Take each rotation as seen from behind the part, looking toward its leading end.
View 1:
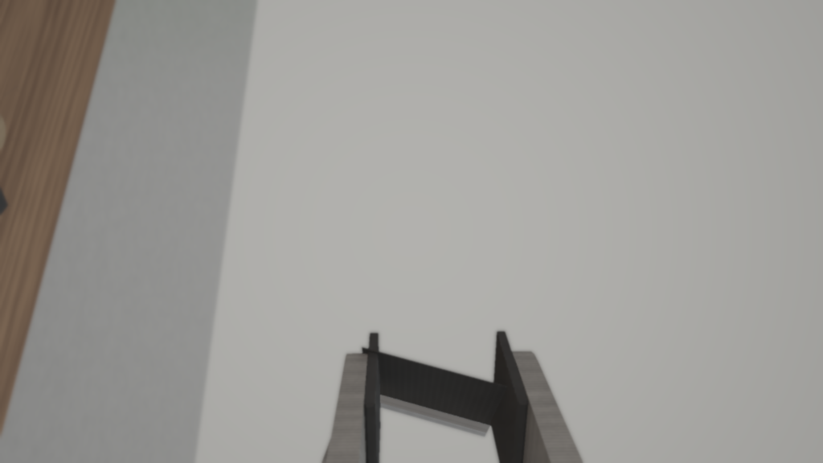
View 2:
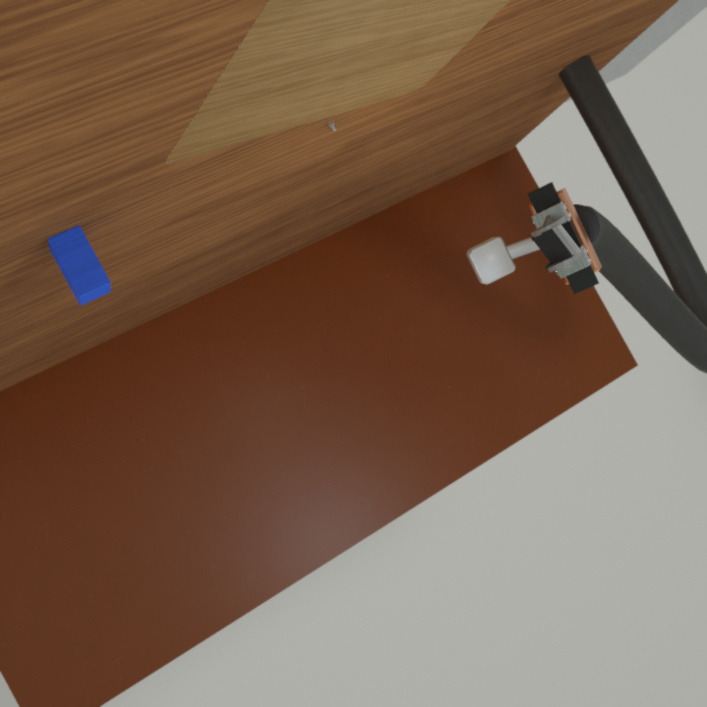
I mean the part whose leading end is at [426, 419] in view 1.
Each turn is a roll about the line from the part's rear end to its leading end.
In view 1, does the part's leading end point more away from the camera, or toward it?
away

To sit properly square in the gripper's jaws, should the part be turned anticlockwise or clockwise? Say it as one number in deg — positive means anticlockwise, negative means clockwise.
17

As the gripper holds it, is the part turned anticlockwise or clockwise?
clockwise
